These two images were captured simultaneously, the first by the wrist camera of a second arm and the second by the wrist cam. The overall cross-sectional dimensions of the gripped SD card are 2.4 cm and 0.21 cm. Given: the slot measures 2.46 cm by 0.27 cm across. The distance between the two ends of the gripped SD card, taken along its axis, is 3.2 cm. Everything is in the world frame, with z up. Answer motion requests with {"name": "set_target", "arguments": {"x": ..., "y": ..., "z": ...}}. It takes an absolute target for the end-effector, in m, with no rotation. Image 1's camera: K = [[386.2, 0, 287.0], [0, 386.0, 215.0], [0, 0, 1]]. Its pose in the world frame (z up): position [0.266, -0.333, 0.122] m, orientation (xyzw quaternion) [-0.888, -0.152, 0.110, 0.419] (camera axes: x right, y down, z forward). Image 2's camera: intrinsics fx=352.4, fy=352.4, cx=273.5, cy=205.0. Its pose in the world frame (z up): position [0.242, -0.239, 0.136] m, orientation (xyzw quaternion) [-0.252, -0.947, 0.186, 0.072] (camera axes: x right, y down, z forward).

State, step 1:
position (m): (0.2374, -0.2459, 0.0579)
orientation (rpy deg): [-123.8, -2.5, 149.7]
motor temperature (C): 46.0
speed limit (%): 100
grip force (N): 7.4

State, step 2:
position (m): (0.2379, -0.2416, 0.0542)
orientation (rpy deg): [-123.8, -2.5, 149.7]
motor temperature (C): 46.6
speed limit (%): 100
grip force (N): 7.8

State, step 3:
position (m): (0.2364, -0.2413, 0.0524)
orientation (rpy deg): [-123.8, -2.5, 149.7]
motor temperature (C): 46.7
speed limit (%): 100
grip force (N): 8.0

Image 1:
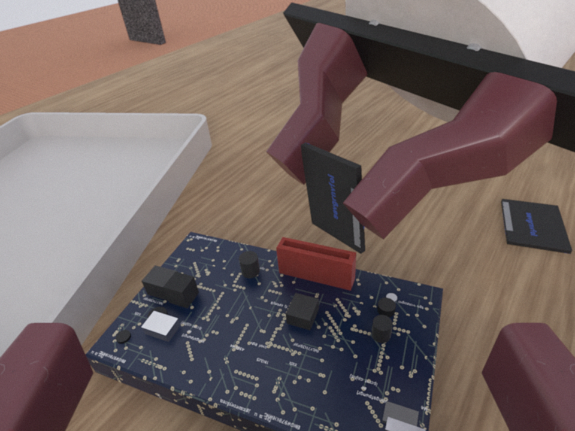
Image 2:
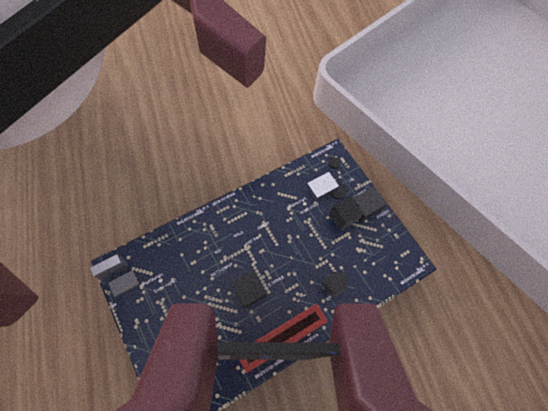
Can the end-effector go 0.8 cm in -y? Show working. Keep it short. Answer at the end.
Now at (0.2364, -0.2413, 0.0524)
Move by (0.0000, -0.0080, 0.0000)
x: 0.2364 + 0.0000 = 0.2364
y: -0.2413 - 0.0080 = -0.2493
z: 0.0524 + 0.0000 = 0.0524
=> {"name": "set_target", "arguments": {"x": 0.2364, "y": -0.2493, "z": 0.0524}}
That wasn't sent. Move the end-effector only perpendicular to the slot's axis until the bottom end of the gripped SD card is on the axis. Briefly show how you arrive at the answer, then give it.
Now at (0.2364, -0.2413, 0.0524)
Move by (-0.0074, -0.0015, 0.0000)
x: 0.2364 - 0.0074 = 0.2290
y: -0.2413 - 0.0015 = -0.2428
z: 0.0524 + 0.0000 = 0.0524
=> {"name": "set_target", "arguments": {"x": 0.2290, "y": -0.2428, "z": 0.0524}}
